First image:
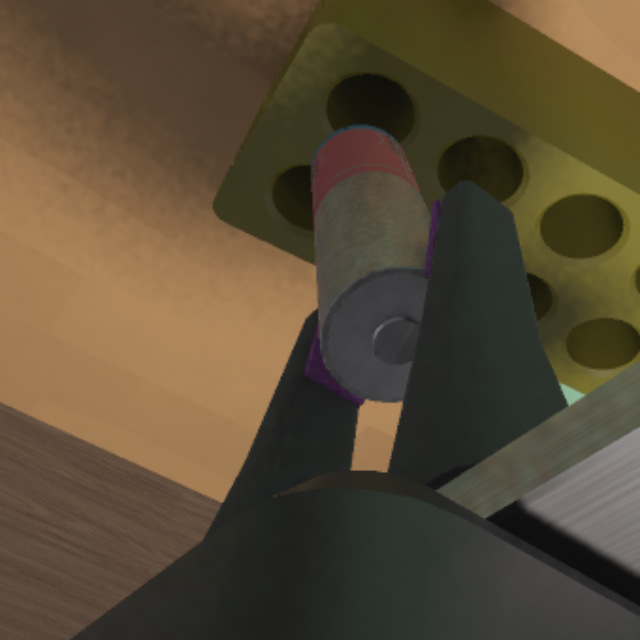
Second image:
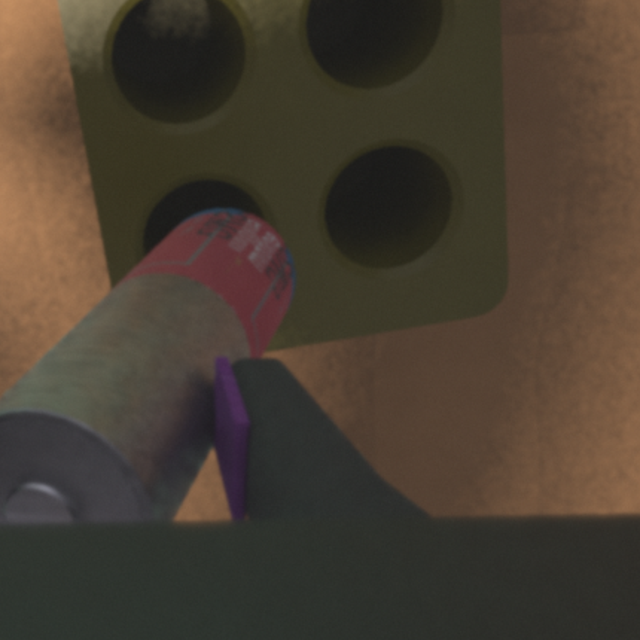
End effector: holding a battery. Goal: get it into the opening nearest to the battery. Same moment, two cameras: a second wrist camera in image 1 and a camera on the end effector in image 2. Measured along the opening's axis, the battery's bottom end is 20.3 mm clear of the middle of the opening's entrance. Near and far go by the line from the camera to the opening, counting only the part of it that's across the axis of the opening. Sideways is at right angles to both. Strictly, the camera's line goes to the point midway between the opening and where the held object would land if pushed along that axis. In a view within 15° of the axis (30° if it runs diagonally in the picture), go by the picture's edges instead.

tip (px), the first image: (359, 170)
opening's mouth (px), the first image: (369, 116)
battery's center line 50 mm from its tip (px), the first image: (382, 271)
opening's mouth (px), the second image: (206, 243)
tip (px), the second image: (226, 274)
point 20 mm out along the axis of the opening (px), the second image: (221, 282)
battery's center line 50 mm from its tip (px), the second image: (117, 418)
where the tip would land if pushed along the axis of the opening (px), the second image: (210, 235)
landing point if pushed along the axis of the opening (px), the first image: (372, 121)
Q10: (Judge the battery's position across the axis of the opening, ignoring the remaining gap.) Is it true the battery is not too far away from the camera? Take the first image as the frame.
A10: No
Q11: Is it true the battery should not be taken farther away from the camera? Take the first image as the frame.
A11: Yes
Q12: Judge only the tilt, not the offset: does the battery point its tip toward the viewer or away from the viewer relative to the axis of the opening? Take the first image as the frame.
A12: away
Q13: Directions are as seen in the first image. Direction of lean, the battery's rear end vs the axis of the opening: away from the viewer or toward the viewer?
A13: toward
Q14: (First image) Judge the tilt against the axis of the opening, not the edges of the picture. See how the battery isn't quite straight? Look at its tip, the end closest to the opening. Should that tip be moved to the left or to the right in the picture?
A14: Right
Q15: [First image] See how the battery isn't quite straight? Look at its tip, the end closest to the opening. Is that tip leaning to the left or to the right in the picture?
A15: Left
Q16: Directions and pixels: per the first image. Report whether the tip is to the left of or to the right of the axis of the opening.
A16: right
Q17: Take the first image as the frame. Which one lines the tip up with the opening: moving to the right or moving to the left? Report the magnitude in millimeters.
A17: left, 0.9 mm
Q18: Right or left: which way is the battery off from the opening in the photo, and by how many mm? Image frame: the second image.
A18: Right, 1.2 mm
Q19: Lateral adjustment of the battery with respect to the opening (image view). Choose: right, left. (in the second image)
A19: Left
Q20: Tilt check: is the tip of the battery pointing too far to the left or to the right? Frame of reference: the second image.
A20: right
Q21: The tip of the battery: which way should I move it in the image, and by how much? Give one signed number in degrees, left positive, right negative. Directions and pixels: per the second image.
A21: 20°
